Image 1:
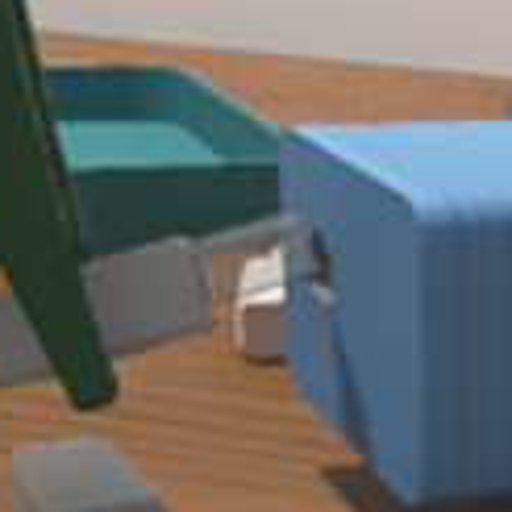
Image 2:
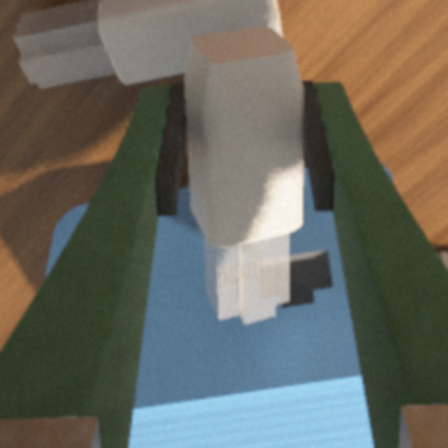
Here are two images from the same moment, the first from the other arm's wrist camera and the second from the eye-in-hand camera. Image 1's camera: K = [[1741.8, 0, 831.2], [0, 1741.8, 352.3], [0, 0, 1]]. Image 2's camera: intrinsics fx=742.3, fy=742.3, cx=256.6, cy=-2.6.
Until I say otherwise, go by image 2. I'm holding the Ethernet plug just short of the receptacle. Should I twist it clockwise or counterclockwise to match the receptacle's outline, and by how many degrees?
Clockwise, 19 degrees.
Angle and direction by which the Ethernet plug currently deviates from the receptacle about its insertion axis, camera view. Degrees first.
19° counterclockwise
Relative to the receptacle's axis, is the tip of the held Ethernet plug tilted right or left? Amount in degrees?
13 degrees left
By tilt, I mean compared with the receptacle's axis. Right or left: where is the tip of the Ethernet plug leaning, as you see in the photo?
left
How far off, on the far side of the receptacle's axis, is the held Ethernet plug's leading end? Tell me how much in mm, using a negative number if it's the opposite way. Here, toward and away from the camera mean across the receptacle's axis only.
-3.5
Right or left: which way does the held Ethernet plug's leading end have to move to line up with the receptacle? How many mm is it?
8.3 mm right
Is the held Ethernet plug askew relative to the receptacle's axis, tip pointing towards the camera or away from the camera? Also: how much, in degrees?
15 degrees towards
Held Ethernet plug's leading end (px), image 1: (312, 248)
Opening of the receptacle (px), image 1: (318, 269)
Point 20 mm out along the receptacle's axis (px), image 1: (171, 279)
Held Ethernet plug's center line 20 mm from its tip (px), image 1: (164, 294)
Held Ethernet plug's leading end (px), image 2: (247, 297)
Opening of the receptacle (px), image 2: (294, 273)
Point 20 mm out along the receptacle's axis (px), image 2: (274, 196)
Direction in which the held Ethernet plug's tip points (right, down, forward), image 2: [0.01, 0.95, 0.32]
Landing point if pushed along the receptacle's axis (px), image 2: (250, 308)
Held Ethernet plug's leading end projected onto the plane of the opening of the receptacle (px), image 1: (333, 247)
